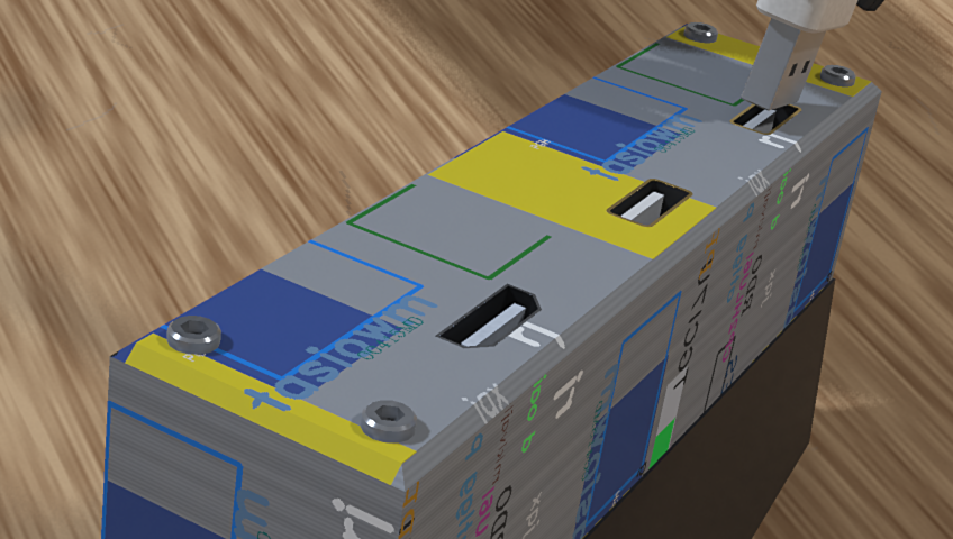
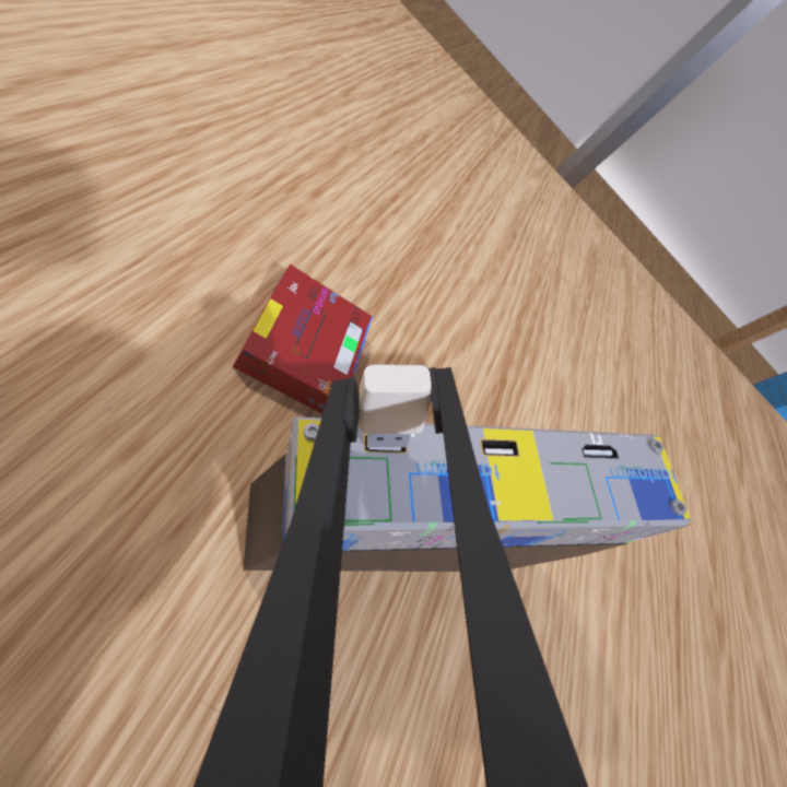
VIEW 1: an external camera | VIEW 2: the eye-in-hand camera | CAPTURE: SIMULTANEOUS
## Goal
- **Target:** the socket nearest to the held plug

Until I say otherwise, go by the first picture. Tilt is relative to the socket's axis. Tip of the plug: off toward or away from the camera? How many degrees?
Toward, 8°
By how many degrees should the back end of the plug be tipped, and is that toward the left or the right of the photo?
8°, toward the left.
